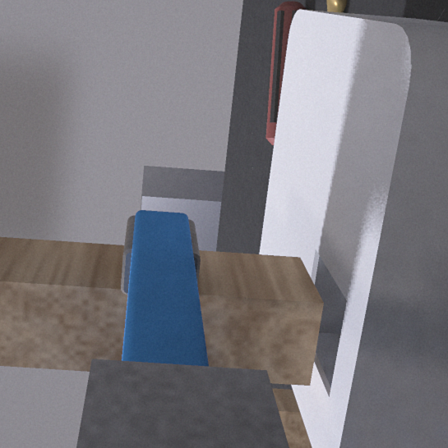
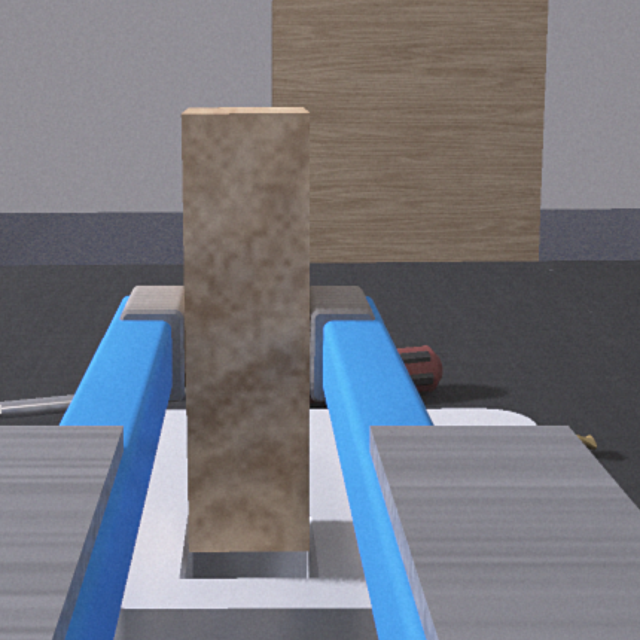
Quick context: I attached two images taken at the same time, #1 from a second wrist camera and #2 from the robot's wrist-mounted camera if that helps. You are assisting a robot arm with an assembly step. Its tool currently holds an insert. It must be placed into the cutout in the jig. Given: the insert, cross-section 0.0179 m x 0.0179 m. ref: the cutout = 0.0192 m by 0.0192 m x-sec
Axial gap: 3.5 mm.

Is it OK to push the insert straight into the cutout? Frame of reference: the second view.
Yes. It's lined up and straight, so slide it straight in.

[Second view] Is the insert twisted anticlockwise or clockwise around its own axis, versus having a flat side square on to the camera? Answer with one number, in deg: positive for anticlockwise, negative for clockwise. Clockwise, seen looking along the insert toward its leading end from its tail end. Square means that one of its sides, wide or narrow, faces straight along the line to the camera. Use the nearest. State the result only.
0
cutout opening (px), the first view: [321, 318]
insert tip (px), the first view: [304, 317]
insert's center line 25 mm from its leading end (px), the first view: [182, 309]
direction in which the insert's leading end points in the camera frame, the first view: [1.00, 0.07, 0.01]
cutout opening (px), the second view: [249, 544]
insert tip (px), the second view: [249, 524]
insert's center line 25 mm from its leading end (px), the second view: [247, 370]
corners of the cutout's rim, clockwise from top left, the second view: [191, 517], [306, 516], [314, 575], [184, 576]
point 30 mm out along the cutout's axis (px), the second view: [248, 360]
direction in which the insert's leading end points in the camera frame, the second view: [0.01, 0.99, 0.14]
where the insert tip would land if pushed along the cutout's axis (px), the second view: [249, 545]
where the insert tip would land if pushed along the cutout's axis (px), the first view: [322, 319]
